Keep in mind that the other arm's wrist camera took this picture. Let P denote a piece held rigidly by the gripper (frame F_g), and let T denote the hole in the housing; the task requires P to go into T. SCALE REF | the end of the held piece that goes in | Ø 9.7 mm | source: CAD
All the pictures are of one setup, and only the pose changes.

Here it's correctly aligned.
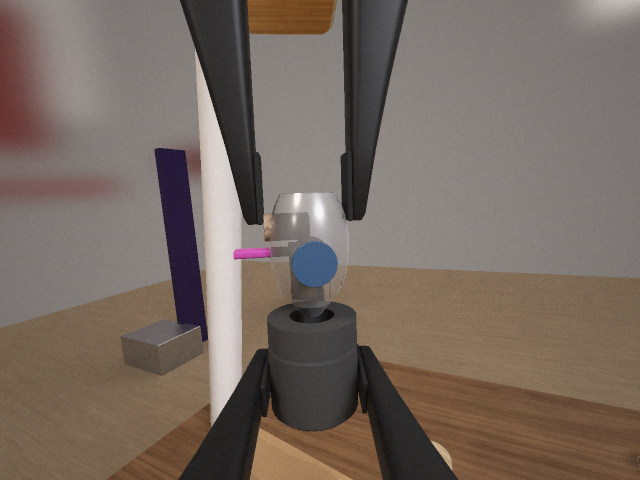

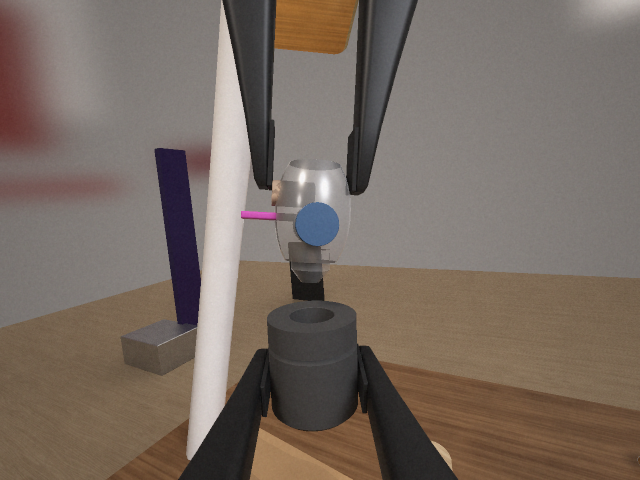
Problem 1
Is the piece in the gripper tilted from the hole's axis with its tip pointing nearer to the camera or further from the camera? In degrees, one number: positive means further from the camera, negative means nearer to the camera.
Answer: -6

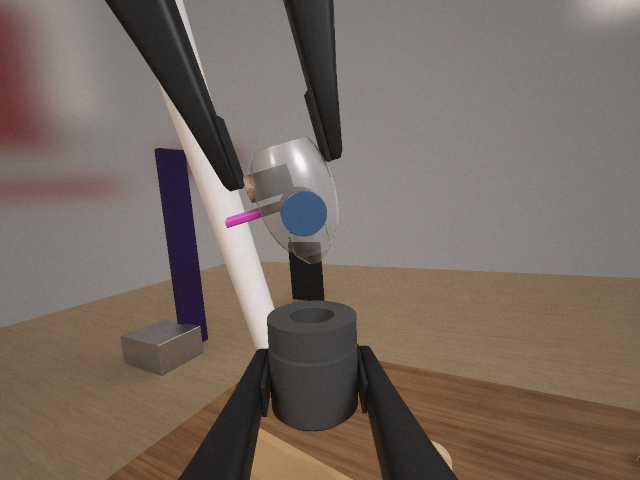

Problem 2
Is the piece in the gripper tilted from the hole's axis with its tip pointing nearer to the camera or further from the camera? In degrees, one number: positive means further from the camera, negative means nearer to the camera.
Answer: 10

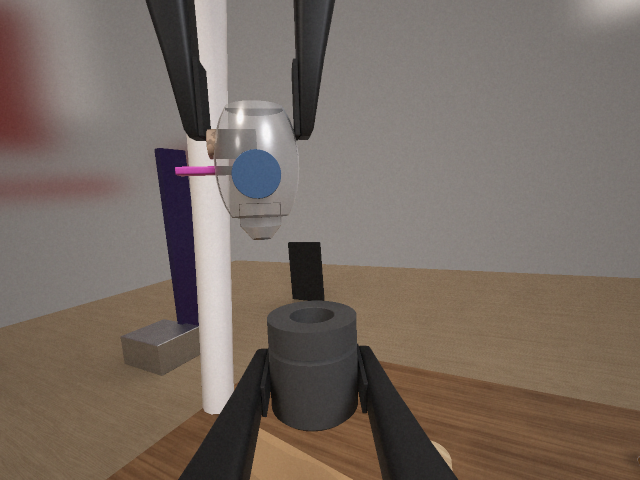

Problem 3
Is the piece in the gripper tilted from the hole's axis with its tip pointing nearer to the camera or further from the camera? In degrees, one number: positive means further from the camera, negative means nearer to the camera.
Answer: 0

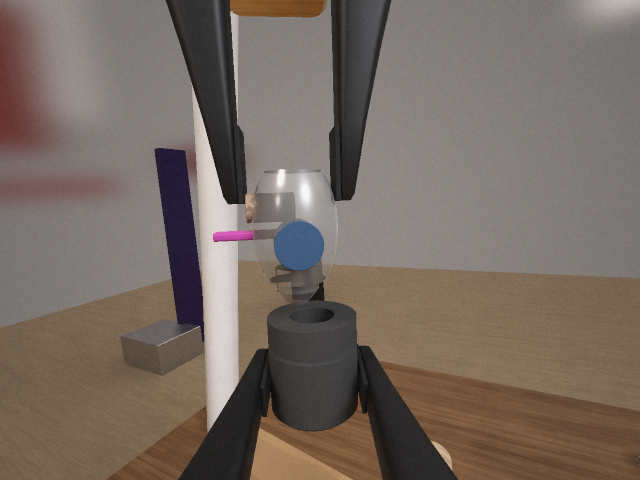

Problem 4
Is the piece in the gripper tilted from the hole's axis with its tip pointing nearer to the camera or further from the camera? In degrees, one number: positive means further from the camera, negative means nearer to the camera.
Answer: 0

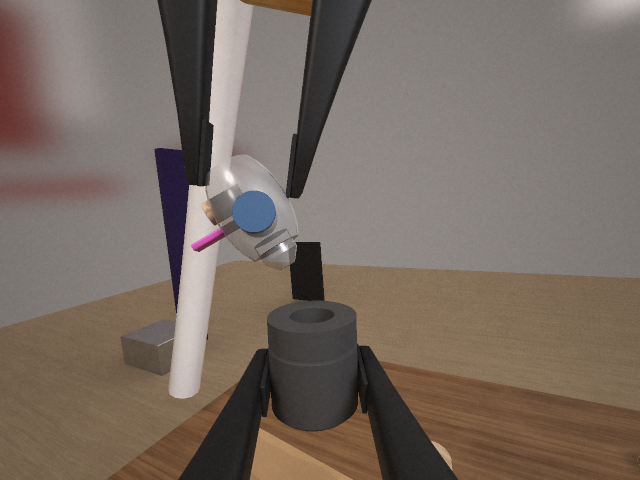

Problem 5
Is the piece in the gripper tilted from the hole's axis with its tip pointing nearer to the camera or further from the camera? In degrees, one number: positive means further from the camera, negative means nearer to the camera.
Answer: -13

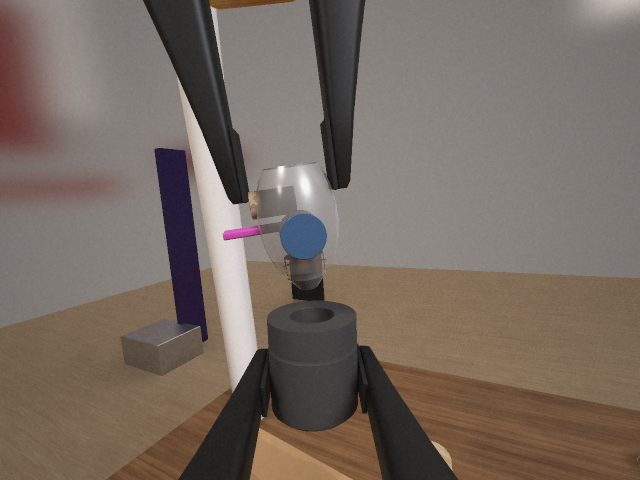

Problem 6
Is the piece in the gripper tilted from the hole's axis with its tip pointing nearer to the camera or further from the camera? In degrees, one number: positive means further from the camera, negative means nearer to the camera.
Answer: 3

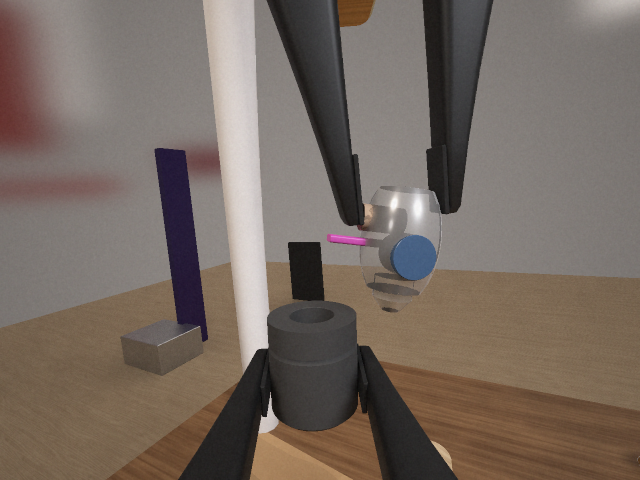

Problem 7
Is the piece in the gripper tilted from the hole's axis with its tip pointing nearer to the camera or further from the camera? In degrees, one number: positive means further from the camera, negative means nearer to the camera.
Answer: -4
